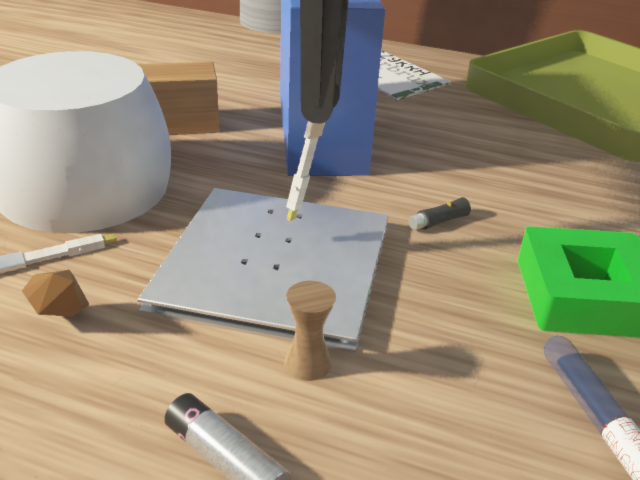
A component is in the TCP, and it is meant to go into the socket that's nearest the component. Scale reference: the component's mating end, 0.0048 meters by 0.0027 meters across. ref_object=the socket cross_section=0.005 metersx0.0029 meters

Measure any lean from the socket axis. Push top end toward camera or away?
toward
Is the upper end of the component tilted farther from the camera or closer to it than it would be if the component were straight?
farther
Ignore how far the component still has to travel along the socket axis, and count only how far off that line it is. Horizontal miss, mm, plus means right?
0.8 mm
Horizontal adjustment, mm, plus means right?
-0.8 mm
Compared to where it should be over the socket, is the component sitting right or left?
right
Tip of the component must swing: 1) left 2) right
2
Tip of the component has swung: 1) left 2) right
1
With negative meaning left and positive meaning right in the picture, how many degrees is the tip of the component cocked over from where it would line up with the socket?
-12°
